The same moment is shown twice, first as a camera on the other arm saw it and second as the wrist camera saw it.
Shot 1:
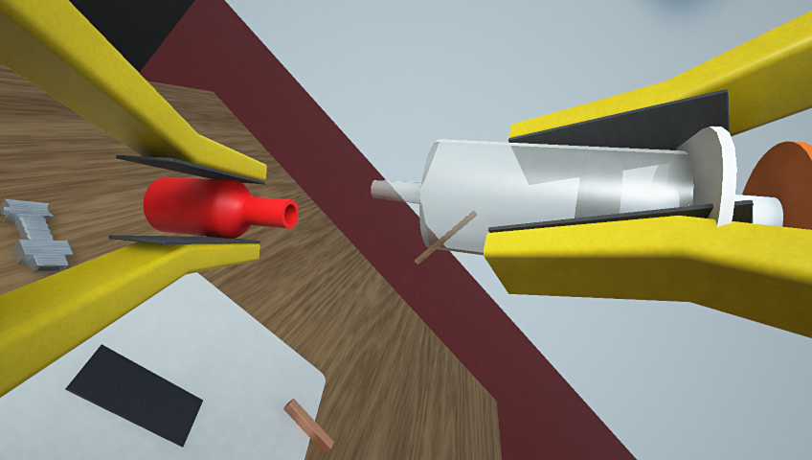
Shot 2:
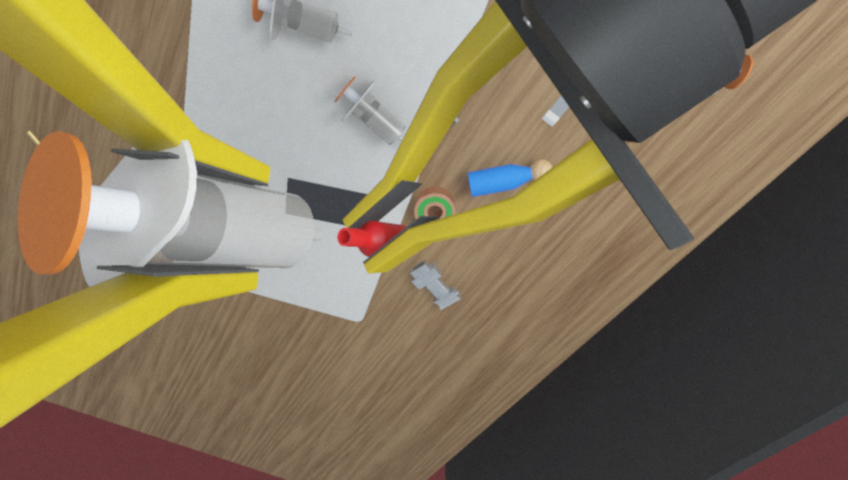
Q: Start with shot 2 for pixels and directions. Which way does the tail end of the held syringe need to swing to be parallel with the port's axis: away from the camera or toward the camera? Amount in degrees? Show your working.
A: Tip at x=319, y=234
50 mm back along its center line: x=180, y=218
If it were straight, that would be at x=182, y=224
The difference has a component of 2.6 px away from the camera
At about 2.4 px/mm, that's 2.6 / 2.4 = 1.1 mm
Its tail end leans asin(1.1 / 50) = 1° that way, so its tip points toward the camera
Answer: Toward, 1°

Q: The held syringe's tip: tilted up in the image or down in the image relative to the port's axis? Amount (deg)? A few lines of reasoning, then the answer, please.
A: Tip at x=319, y=234
50 mm back along its center line: x=180, y=218
If it were straight, that would be at x=182, y=224
The difference has a component of 5.6 px up in the image
At about 3.96 px/mm, that's 5.6 / 3.96 = 1.4 mm
Its tail end leans asin(1.4 / 50) = 2° that way, so its tip points down in the image
Answer: Down, 2°

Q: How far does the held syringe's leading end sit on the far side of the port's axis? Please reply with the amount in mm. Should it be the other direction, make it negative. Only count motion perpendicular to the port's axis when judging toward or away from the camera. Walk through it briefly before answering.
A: Shot 2: tip at x=319, y=234, port at x=344, y=237
Shot 1: tip at x=374, y=188, port at x=290, y=214
Let g be the gap along the axis, d the offset away from shot 2's camera, and s the offset downward in shot 2
s ≈ 0.0 mm
In shot 2 it looks 8.7 mm out along the axis: 0.63 g + 0.77 d = 8.7
In shot 1 it looks -7.4 mm across the axis (down is positive): 0.6 d - 0.8 s = -7.4
Solving: g = 28.9 mm, d = -12.3 mm
Answer: -12.3
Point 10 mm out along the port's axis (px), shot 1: x=322, y=216
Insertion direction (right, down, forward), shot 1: [-0.94, -0.08, 0.32]
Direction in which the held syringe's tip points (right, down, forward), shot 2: [0.50, 0.07, 0.86]
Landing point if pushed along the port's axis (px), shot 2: x=368, y=238
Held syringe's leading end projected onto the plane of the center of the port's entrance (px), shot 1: x=269, y=183
